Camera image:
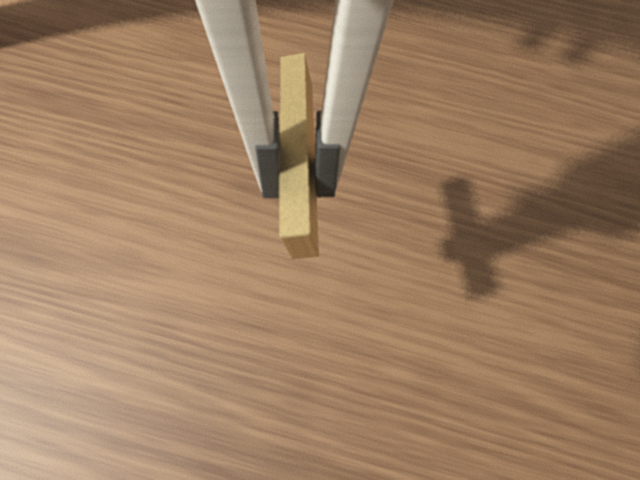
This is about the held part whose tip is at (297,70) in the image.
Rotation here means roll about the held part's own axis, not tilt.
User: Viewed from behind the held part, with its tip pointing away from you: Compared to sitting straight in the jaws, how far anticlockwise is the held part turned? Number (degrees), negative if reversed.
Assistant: 12

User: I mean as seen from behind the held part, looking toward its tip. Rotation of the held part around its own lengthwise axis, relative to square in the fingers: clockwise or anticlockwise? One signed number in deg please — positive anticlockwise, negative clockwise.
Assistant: 12

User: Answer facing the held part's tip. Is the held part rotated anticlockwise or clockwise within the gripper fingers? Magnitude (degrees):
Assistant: clockwise, 12 deg
